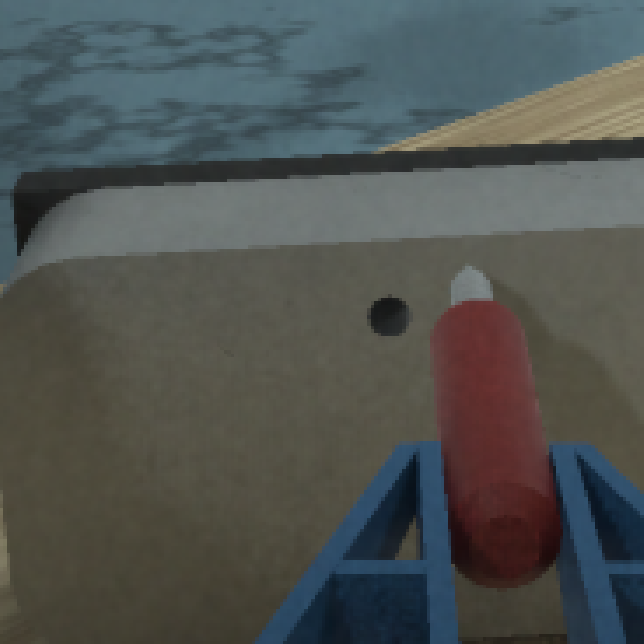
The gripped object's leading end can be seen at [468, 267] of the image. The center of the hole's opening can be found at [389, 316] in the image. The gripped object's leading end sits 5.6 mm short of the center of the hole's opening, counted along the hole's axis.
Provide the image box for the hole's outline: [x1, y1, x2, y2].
[368, 296, 411, 336]

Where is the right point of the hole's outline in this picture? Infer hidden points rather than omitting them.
[411, 315]

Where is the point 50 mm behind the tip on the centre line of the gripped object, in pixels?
[494, 465]

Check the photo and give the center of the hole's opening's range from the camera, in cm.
23.5 cm

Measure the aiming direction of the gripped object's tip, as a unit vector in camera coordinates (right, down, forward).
[-0.04, -0.26, 0.97]

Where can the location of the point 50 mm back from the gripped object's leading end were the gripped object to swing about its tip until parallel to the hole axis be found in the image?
[494, 465]

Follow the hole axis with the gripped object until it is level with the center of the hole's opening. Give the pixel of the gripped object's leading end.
[465, 250]

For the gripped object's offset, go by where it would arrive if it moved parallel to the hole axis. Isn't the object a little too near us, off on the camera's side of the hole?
Yes

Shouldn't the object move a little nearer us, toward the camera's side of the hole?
No

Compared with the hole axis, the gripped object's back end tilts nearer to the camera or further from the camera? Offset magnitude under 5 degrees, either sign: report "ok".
ok

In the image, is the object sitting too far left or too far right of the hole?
Right

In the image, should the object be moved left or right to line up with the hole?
Left
